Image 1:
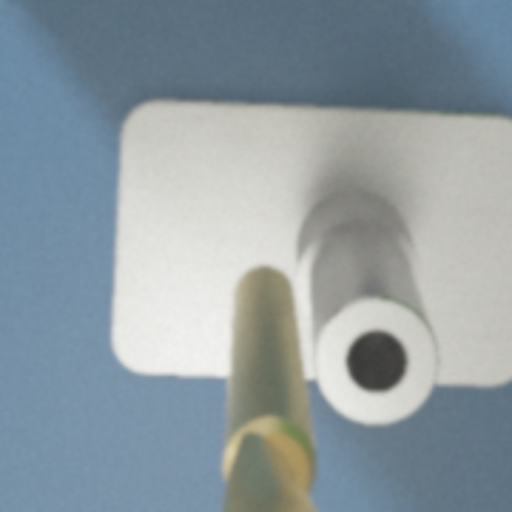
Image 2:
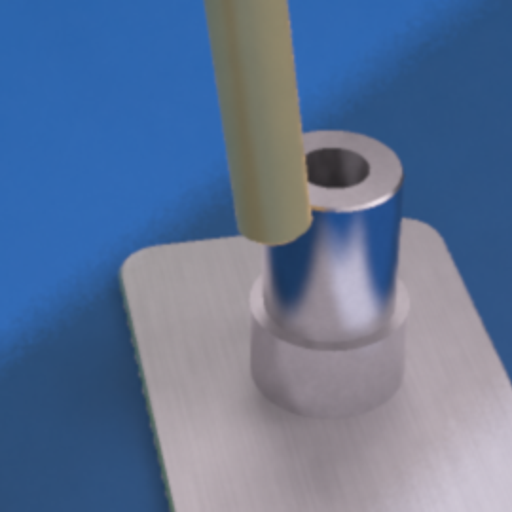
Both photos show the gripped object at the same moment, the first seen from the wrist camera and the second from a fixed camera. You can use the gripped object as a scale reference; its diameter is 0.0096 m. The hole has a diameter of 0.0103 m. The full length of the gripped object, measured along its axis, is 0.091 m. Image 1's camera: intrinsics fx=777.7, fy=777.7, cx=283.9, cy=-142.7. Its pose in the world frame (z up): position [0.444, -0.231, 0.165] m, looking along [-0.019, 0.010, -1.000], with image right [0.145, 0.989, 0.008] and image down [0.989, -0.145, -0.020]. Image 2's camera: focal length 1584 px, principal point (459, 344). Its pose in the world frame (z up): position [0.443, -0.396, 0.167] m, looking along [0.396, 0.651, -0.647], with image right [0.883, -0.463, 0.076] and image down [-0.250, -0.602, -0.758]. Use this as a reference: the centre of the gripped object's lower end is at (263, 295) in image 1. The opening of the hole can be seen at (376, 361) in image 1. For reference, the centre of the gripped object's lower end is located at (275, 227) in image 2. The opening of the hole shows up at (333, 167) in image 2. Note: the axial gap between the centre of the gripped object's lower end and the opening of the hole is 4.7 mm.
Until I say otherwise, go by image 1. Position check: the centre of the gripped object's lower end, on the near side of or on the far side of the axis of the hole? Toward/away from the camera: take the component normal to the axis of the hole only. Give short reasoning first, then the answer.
Image 1: leading end at (263, 295), hole at (376, 361)
Image 2: leading end at (275, 227), hole at (333, 167)
Let g be the gap along the axis, d the offset away from image 1's camera, and s the offset to the right in image 1
s ≈ -16.6 mm
In image 1 it looks -11.3 mm out along the axis: 0.53 g + 0.84 d + 0.09 s = -11.3
In image 2 it looks -7.9 mm out along the axis: 0.83 g + 0.21 d + 0.52 s = -7.9
Solving: g = 4.6 mm, d = -14.6 mm
=> near side
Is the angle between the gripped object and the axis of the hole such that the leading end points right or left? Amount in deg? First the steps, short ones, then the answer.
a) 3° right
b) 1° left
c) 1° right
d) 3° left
Leading end at (263, 295)
30 mm back along its center line: (268, 409)
If it were straight, that would be at (258, 437)
The difference has a component of 12.3 px right
At about 8.74 px/mm, that's 12.3 / 8.74 = 1.4 mm
Its rear end leans asin(1.4 / 30) = 3° that way, so its leading end points left
=> d
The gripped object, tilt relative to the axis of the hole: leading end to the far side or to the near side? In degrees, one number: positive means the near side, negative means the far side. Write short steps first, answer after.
If it were straight, the gripped object would be seen about 28° from end-on
It's seen about 22° from end-on
Its rear end leans 28 - 22 = 6° to the near side, so its leading end points to the far side
=> -6
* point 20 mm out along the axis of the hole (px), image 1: (395, 455)
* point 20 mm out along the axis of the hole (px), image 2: (337, 42)
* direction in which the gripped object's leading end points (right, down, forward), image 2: [0.03, 0.76, 0.65]
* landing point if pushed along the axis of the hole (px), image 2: (275, 256)
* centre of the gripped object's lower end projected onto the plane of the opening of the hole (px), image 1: (264, 279)
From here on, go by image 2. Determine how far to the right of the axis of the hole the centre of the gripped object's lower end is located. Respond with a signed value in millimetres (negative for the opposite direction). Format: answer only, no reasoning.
-7.7
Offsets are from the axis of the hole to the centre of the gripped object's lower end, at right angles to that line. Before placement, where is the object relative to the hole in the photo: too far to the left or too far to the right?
It's too far to the left.
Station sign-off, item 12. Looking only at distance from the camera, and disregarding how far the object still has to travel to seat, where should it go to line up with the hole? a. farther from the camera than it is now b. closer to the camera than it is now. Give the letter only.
a
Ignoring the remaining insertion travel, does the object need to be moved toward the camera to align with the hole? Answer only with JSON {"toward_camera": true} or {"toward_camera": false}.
{"toward_camera": false}
